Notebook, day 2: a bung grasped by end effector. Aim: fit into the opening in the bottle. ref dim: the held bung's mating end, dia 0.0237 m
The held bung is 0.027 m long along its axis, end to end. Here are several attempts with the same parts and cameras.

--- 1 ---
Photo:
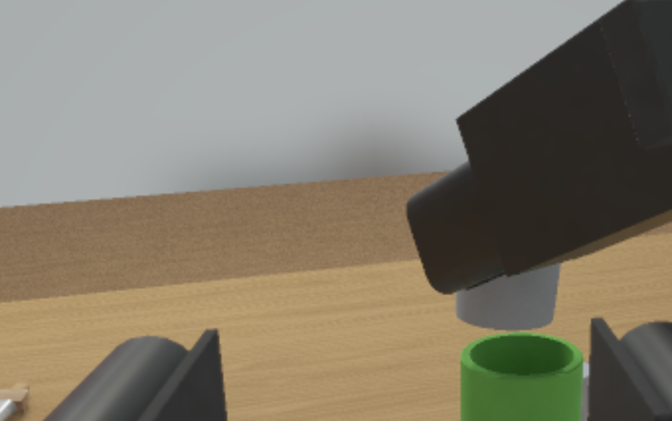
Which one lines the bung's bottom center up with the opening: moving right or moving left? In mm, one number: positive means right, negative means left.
+4.1

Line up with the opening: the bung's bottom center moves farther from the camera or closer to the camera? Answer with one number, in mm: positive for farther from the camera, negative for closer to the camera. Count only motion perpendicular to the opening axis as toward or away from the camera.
+0.4
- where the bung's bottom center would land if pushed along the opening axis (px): (504, 354)
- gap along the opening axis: 9.6 mm

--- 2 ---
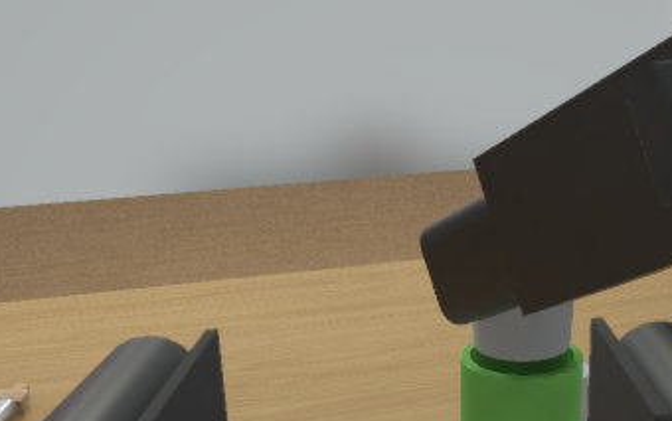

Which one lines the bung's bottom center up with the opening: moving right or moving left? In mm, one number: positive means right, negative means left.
0.0

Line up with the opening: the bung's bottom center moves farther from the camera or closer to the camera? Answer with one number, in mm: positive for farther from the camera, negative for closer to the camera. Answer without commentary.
0.0
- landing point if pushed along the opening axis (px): (521, 354)
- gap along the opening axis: 2.9 mm

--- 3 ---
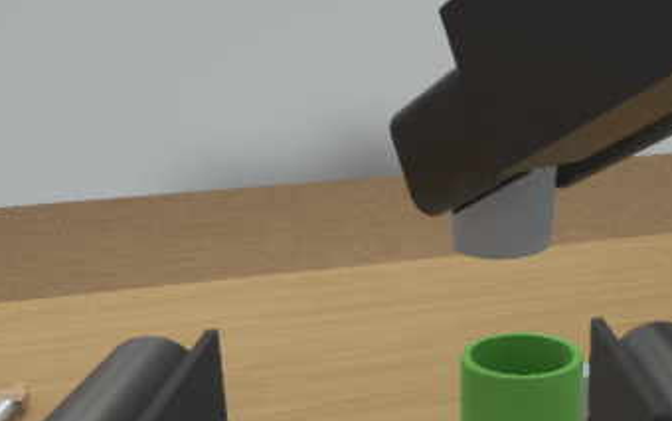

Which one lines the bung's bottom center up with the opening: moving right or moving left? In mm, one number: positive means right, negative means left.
+5.0

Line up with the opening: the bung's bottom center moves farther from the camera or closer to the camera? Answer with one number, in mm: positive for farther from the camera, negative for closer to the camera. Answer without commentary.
0.0
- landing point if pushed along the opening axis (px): (500, 353)
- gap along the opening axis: 26.7 mm

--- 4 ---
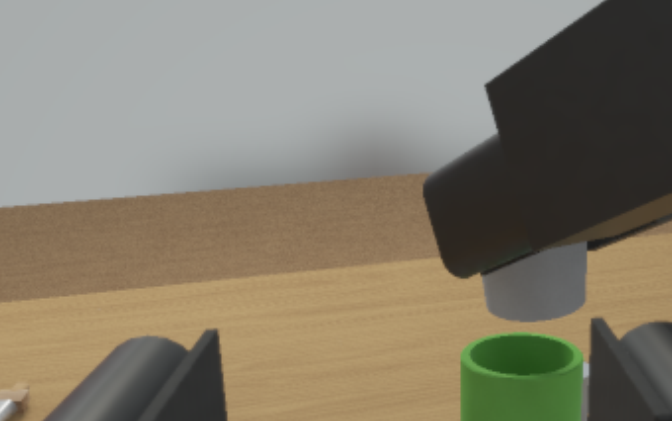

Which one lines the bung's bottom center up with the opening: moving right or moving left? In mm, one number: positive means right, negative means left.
-2.9

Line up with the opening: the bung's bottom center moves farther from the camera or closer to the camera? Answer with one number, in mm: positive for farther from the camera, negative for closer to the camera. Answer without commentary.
+2.7
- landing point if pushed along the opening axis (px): (534, 358)
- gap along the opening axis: 14.1 mm
